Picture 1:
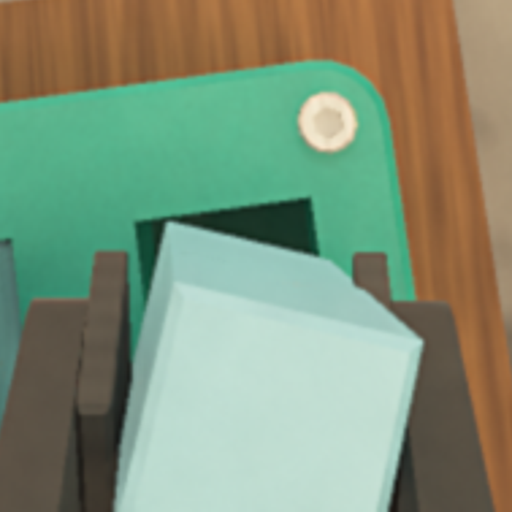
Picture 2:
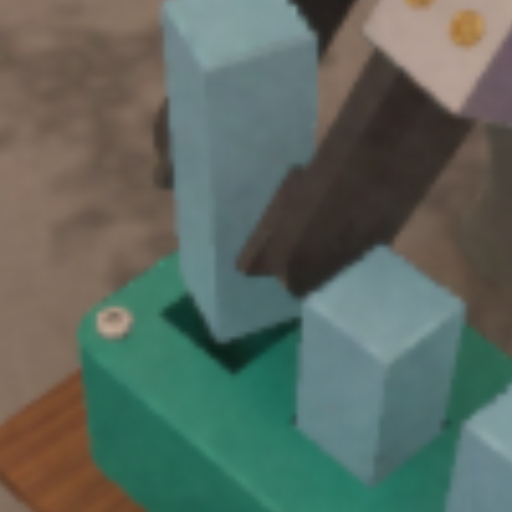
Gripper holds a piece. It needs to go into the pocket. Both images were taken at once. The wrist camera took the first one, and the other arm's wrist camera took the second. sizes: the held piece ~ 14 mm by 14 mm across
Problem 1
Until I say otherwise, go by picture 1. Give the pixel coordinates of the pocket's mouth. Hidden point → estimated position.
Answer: [234, 300]
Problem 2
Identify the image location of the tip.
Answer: [228, 324]
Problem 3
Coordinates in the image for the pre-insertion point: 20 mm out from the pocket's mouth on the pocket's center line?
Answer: [233, 334]
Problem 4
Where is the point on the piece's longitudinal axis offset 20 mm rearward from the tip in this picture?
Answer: [242, 363]
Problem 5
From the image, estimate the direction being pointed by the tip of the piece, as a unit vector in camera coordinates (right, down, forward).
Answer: [-0.06, 0.16, 0.99]
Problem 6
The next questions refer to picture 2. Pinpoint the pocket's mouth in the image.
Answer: [235, 315]
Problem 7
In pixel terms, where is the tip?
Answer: [246, 297]
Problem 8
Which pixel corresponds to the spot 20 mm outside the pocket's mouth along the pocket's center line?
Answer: [236, 214]
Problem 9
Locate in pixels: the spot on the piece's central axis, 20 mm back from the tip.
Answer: [243, 188]
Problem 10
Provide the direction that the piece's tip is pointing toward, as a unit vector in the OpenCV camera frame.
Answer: [0.03, 0.60, 0.80]
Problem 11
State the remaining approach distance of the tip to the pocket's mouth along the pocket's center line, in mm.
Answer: 3 mm
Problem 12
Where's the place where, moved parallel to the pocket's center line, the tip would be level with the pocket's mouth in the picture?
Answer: [246, 312]
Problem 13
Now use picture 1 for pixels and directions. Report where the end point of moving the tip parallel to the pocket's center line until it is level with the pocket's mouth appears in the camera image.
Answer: [229, 318]
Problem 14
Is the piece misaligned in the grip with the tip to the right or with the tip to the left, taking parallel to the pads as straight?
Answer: Left
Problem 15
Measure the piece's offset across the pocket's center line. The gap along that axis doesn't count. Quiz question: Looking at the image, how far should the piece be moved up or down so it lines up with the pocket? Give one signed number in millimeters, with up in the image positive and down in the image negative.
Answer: +2 mm
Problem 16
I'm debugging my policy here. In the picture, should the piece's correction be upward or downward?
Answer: Upward
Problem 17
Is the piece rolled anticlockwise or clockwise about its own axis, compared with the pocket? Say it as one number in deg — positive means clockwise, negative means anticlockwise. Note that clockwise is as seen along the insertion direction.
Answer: 21
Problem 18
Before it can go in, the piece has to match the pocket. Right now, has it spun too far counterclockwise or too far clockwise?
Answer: clockwise
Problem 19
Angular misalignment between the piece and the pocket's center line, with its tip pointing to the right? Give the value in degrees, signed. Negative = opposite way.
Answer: -3
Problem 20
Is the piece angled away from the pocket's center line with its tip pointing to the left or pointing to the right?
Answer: Left
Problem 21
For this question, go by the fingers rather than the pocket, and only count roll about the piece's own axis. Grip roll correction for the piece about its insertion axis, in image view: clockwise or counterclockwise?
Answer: counterclockwise
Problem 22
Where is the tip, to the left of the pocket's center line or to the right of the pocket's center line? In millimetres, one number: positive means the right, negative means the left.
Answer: 0
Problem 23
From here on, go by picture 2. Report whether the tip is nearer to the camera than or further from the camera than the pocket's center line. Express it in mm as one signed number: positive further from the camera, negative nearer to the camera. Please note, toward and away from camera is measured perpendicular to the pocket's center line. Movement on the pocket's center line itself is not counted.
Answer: 1
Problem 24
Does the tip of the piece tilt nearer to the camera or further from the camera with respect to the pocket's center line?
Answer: Nearer
